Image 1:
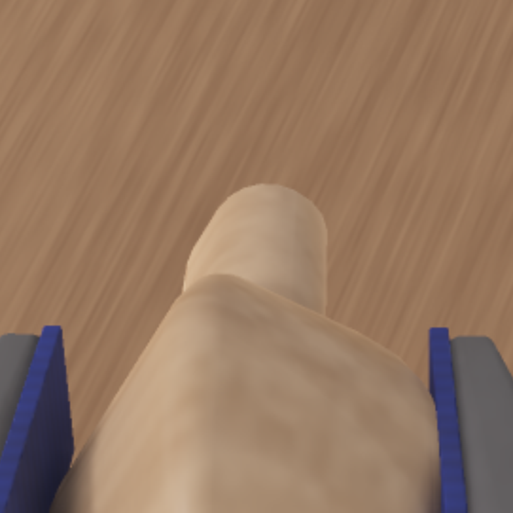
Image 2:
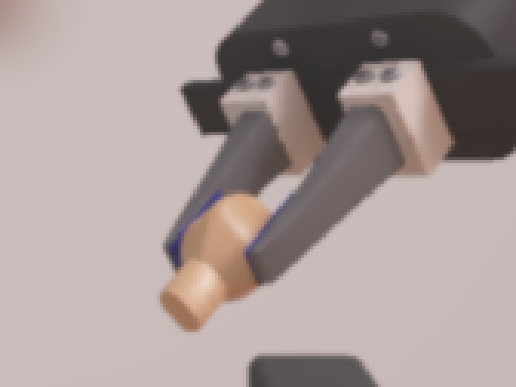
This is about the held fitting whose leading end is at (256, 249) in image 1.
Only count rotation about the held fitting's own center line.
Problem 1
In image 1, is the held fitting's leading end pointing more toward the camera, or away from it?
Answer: Away

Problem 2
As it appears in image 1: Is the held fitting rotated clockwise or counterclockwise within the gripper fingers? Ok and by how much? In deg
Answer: 30.1° clockwise

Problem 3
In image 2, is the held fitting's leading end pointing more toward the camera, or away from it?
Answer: Toward
